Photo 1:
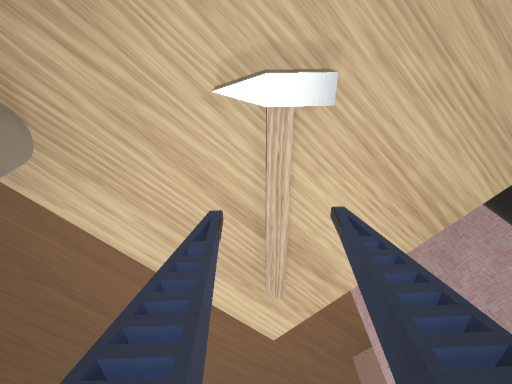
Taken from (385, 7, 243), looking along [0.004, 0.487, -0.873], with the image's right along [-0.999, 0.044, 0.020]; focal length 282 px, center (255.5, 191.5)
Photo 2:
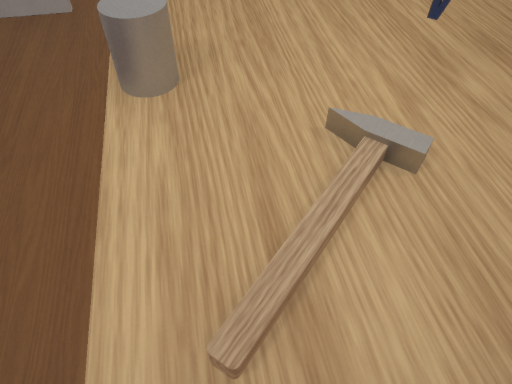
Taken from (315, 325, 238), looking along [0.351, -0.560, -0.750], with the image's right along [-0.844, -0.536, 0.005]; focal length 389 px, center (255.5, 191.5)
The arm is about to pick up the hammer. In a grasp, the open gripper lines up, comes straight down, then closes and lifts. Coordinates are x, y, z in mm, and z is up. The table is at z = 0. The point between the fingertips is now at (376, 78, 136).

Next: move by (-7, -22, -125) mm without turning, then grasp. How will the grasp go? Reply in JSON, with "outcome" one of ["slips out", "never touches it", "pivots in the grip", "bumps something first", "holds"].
{"outcome": "bumps something first"}

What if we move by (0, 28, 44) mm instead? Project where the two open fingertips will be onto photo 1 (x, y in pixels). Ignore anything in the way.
(220, 345) and (354, 341)

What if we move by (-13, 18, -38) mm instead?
(252, 204) and (333, 201)

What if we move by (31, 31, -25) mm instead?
(178, 237) and (262, 234)

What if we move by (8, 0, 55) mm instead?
(178, 325) and (351, 319)
